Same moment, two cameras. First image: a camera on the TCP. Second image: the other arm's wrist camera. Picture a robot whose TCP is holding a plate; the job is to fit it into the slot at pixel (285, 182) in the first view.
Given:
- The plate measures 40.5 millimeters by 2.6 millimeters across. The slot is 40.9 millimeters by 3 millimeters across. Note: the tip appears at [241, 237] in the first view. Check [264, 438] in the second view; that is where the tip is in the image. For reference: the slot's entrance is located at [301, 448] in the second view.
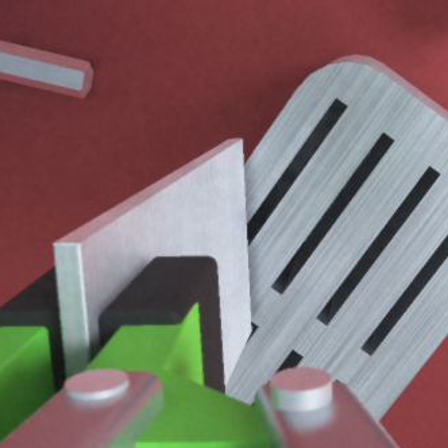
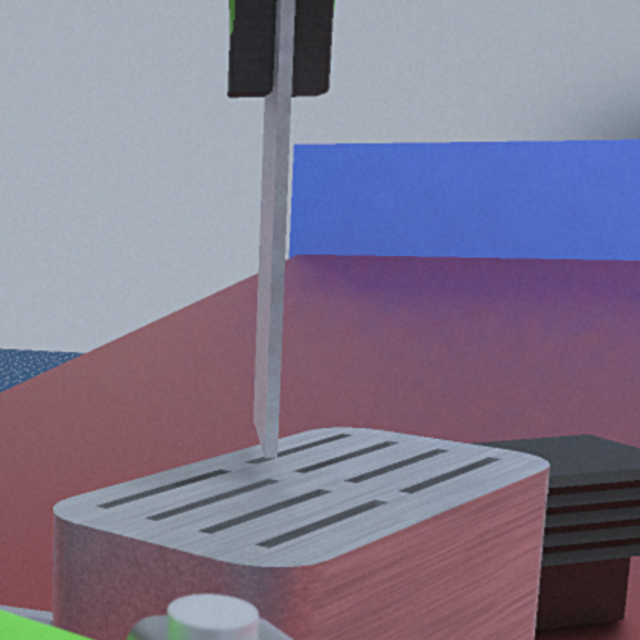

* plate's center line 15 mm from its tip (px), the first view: [228, 253]
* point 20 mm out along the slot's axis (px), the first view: [273, 200]
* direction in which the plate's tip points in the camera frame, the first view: [0.02, -0.23, 0.97]
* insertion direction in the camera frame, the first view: [0.02, -0.25, 0.97]
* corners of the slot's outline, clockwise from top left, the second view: [244, 462], [342, 433], [353, 435], [256, 464]
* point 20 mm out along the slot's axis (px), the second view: [305, 360]
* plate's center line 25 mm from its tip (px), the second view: [268, 324]
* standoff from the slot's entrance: 4.3 mm
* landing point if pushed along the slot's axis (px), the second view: [263, 457]
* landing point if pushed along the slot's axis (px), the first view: [244, 232]
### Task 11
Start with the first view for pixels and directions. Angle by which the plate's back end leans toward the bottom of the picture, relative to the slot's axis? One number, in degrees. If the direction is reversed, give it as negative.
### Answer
-1
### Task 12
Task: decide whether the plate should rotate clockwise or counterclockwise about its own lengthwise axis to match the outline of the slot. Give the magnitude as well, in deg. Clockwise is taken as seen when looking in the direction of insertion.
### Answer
37° clockwise
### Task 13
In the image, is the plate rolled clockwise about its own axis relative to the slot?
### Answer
no
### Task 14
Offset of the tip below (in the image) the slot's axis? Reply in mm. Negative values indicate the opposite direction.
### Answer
10.6
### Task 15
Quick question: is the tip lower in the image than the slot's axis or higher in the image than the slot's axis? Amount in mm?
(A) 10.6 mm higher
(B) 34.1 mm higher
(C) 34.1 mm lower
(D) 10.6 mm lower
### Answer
D
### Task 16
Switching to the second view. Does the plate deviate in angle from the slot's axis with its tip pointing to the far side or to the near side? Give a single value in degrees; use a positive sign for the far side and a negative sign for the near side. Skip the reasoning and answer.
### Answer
-1
